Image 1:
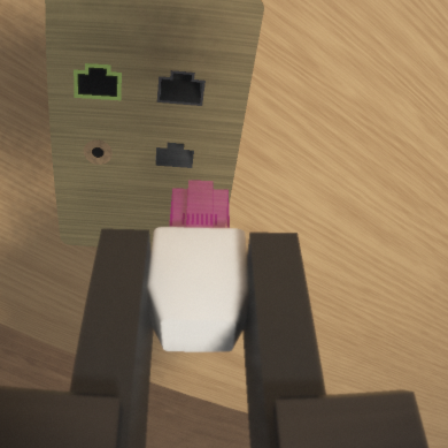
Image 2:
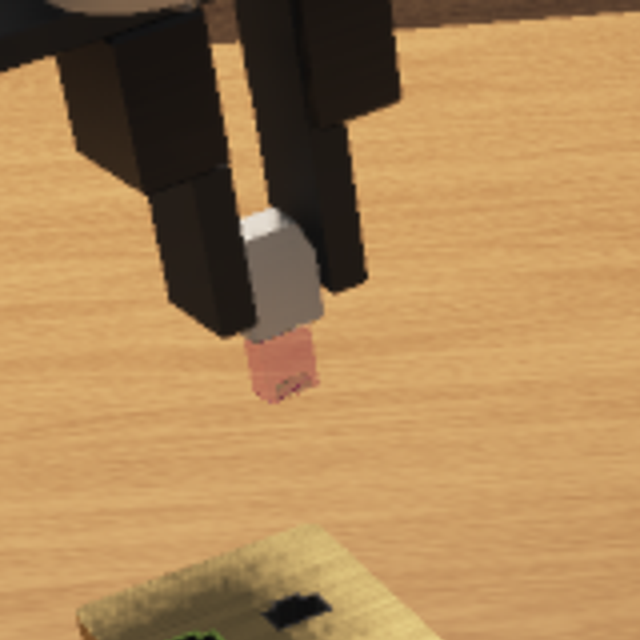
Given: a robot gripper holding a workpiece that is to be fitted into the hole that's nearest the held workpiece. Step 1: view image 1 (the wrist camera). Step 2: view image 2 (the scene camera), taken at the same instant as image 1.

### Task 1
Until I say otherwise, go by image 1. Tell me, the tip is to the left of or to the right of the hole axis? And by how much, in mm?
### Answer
5.5 mm right

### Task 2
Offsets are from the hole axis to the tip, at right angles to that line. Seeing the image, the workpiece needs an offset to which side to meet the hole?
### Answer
The left

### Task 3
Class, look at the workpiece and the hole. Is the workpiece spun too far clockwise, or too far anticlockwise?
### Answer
anticlockwise

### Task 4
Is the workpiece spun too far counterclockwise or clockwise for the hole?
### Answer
Counterclockwise

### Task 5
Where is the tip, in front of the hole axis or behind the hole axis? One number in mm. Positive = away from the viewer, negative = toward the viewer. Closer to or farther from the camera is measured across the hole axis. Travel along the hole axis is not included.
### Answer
-0.5

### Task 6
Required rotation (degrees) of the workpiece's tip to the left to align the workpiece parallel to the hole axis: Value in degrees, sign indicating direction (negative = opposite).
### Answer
1

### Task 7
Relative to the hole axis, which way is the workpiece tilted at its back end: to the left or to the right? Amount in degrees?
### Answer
1° left

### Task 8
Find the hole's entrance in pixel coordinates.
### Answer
x=180, y=91

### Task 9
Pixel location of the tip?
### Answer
x=200, y=200

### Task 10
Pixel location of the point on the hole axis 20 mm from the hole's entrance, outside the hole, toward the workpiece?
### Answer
x=178, y=126

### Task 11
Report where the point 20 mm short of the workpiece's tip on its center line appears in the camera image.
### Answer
x=198, y=269

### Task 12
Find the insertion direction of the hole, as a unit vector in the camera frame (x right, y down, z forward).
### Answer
[-0.08, -0.64, 0.76]

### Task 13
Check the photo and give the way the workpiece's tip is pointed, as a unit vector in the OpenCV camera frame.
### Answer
[-0.06, -0.64, 0.76]

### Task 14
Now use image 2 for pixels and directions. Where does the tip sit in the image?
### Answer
x=286, y=389

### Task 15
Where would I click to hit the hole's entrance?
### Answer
x=297, y=611

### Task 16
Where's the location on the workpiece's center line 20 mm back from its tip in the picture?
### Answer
x=270, y=297

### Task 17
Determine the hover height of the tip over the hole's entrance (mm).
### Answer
50.6

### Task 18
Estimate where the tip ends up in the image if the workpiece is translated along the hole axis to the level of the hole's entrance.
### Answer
x=318, y=601

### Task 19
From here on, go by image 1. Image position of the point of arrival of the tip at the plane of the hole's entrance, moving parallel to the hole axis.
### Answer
x=199, y=90
